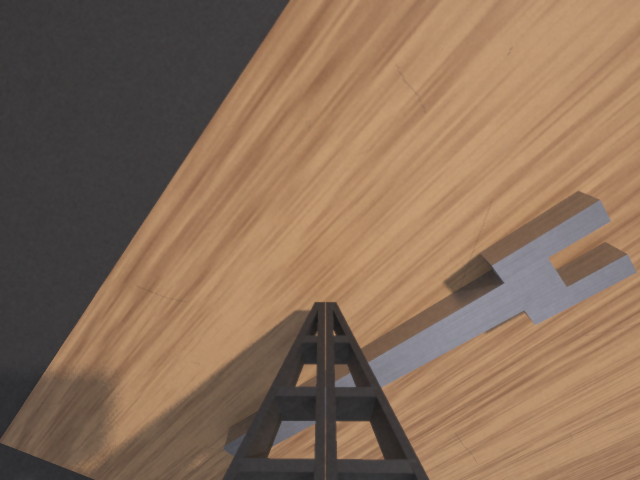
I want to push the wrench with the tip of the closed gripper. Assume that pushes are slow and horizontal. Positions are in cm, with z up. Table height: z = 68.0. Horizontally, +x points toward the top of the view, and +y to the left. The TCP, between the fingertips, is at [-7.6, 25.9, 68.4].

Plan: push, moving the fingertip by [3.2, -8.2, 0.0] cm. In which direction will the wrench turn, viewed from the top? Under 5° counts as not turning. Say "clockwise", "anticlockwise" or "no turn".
clockwise

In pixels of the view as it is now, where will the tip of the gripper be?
[605, 225]

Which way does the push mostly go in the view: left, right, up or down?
right

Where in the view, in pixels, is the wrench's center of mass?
[398, 352]
